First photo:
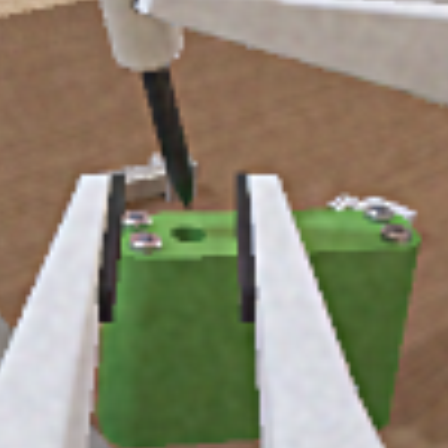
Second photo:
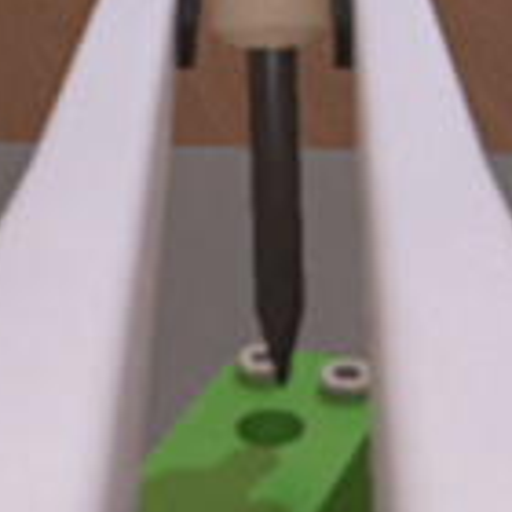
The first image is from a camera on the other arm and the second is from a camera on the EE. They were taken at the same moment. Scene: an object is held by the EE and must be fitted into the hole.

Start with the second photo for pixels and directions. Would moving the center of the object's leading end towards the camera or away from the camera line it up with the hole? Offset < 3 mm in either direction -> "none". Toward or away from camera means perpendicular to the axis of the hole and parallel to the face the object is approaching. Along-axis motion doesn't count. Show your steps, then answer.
The second photo: bottom at x=282, y=387, hole at x=270, y=427
The first photo: bottom at x=188, y=208, hole at x=188, y=234
Let g be the gap along the axis, d the offset away from the second photo's camera, and s the offset to the right in the second photo
s ≈ 1.2 mm
In the second photo it looks 3.8 mm out along the axis: 0.85 g + 0.53 d = 3.8
In the first photo it looks 4.8 mm out along the axis: 0.9 g - 0.27 d + 0.35 s = 4.8
Solving: g = 4.7 mm, d = -0.4 mm
=> none

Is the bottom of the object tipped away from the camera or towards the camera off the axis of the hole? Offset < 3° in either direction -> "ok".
towards

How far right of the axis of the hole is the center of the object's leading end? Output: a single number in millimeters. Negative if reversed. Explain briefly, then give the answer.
Bottom at x=282, y=387, hole at x=270, y=427
Gap along the axis ≈ 4.8 mm
Pushed straight in, it lands at x=282, y=429
Its miss has a component of 12.5 px right
Scale that way ≈ 10.03 px/mm
Offset = 12.5 / 10.03 = 1.2 mm
=> 1.2
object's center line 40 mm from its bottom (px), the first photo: x=143, y=27
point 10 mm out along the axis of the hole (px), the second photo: x=268, y=337
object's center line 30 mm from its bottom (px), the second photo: x=273, y=82
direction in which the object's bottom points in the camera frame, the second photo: [0.03, 1.00, -0.07]
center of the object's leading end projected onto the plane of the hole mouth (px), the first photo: x=186, y=231
